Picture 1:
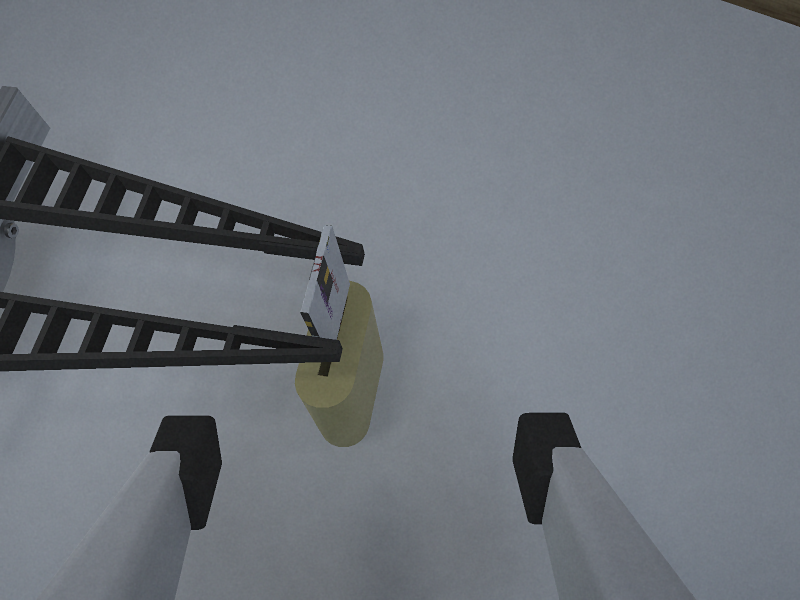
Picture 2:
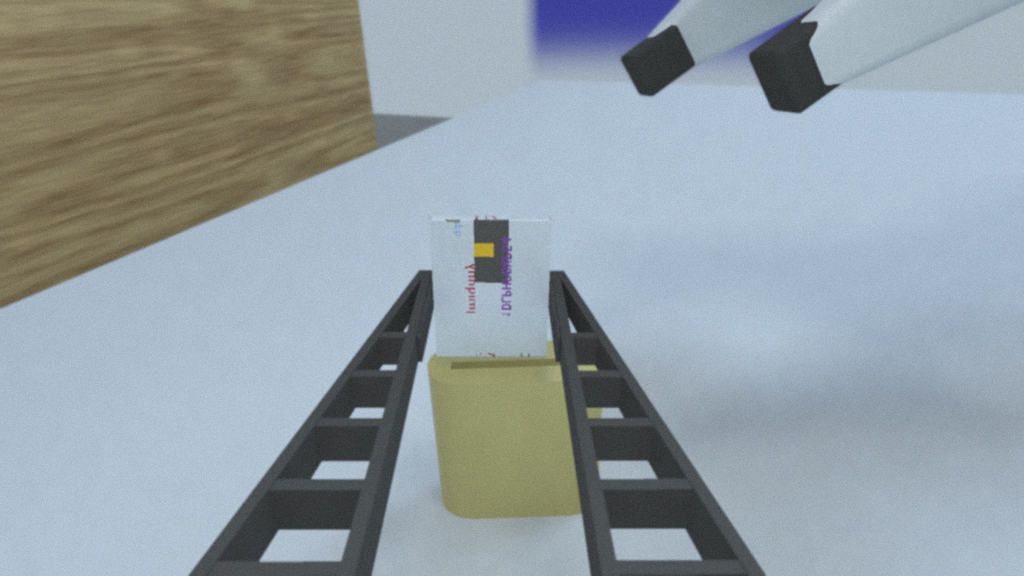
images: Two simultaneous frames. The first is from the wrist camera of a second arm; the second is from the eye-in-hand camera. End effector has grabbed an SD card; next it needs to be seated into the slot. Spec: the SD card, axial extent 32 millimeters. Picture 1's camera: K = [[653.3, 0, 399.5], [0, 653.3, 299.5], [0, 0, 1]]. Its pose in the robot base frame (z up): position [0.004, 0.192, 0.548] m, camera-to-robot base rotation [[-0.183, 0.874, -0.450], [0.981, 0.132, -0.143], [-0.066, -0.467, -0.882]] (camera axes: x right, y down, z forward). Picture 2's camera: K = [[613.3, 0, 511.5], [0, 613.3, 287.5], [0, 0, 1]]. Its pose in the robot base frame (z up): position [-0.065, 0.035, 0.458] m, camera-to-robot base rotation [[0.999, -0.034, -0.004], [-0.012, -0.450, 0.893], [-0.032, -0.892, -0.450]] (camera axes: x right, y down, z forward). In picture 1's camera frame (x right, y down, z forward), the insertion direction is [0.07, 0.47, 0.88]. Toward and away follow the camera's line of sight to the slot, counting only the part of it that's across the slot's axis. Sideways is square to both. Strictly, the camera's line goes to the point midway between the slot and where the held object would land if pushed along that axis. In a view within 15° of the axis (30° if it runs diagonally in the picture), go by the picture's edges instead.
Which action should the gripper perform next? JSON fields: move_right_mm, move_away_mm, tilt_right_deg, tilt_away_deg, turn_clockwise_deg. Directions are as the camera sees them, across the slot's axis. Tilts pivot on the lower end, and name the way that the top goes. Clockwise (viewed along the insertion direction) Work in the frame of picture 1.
{"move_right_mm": -2.4, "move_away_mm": -2.5, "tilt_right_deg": 1, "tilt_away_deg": 2, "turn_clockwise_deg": 0}
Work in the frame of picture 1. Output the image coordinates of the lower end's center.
[337, 321]
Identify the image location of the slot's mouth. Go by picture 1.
[333, 334]
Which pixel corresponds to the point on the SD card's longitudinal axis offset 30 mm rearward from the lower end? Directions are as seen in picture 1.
[318, 271]
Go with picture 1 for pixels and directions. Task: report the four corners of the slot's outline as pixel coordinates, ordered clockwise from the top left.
[338, 296], [347, 297], [327, 376], [317, 374]
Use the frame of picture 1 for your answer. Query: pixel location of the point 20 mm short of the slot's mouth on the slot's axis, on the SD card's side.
[320, 301]
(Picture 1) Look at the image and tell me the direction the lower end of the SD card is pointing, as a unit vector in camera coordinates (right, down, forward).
[0.07, 0.43, 0.90]
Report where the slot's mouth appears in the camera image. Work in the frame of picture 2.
[507, 363]
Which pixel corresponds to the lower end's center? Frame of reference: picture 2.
[491, 354]
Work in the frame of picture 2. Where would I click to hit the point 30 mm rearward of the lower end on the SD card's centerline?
[490, 227]
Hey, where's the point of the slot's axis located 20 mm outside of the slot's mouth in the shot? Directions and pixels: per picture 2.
[503, 282]
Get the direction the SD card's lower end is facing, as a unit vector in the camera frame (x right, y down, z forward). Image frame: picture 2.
[-0.01, 0.89, 0.45]
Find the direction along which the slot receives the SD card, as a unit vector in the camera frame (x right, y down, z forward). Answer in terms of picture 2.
[0.03, 0.89, 0.45]
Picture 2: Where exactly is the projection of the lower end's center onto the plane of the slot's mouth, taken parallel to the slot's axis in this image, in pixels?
[492, 361]
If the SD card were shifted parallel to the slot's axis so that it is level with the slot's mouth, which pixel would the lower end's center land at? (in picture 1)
[338, 324]
